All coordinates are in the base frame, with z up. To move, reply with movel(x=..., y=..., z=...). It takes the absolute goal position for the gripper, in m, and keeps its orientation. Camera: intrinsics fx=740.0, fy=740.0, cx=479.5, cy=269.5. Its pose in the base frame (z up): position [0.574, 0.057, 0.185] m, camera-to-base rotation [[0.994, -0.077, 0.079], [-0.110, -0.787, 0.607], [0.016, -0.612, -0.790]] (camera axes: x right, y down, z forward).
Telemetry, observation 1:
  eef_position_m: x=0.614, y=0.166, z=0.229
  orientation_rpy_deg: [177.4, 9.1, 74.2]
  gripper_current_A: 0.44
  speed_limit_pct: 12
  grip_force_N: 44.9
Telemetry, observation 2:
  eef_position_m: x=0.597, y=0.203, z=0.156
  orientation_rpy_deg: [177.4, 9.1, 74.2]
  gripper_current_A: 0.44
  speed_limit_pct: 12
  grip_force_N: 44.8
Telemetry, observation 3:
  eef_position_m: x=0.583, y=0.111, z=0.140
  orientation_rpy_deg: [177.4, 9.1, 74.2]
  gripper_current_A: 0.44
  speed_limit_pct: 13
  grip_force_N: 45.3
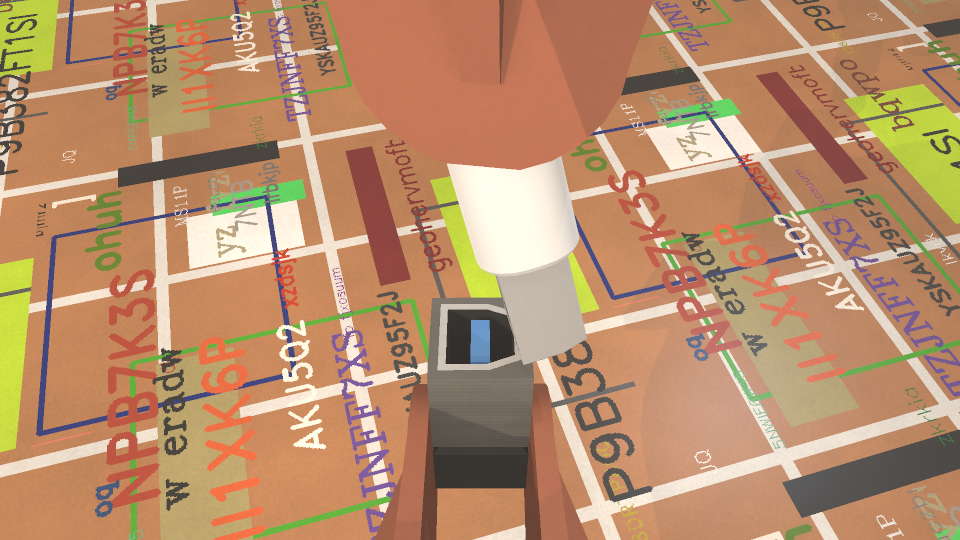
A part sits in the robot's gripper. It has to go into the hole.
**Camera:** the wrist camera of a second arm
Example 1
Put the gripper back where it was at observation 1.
movel(x=0.614, y=0.166, z=0.229)
